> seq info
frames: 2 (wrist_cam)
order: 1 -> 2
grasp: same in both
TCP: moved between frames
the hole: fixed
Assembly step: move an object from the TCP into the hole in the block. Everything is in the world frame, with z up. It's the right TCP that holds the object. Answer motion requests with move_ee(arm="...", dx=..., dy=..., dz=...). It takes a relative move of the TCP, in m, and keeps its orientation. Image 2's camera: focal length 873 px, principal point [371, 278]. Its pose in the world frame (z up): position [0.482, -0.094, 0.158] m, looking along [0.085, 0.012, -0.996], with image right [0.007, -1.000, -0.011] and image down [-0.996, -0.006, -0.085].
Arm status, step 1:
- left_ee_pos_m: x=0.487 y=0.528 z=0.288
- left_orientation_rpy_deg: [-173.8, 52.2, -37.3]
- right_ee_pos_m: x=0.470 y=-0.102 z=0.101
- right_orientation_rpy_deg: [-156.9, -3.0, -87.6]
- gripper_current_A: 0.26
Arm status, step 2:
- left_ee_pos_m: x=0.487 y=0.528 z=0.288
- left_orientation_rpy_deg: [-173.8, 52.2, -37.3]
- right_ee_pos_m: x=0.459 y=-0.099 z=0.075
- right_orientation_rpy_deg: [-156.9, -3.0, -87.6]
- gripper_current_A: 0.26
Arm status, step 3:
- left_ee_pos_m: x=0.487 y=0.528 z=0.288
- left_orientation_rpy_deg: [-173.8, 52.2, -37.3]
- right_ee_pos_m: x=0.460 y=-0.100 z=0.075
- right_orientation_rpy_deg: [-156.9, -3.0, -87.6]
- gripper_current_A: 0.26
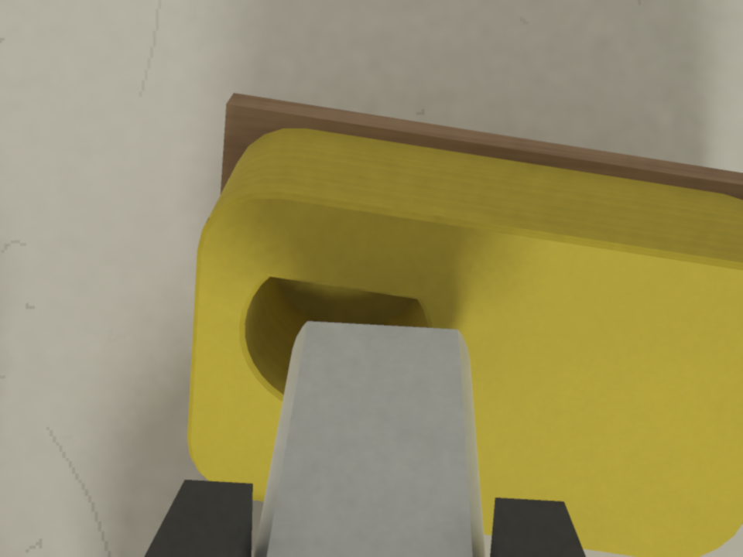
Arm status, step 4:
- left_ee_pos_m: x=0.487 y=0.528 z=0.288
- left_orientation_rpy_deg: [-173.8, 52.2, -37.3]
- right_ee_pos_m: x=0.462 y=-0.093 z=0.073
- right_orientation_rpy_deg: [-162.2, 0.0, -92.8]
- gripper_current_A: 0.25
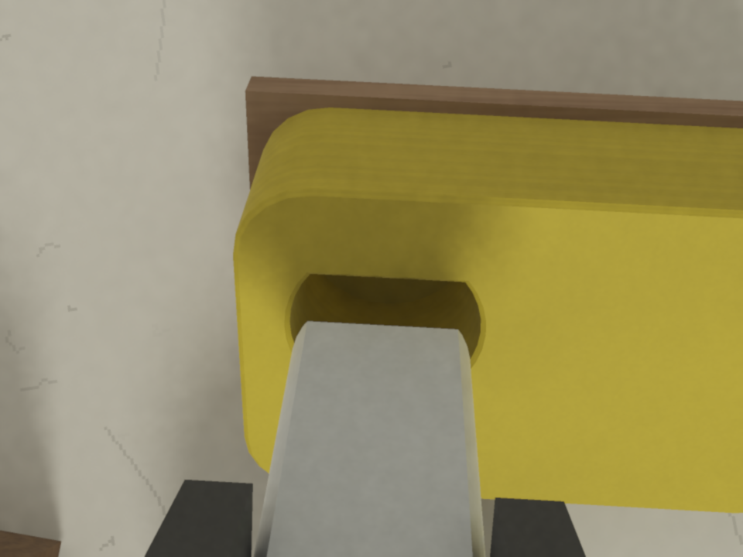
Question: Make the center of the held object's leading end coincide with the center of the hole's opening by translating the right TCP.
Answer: move_ee(arm="right", dx=0.004, dy=-0.001, dz=-0.006)
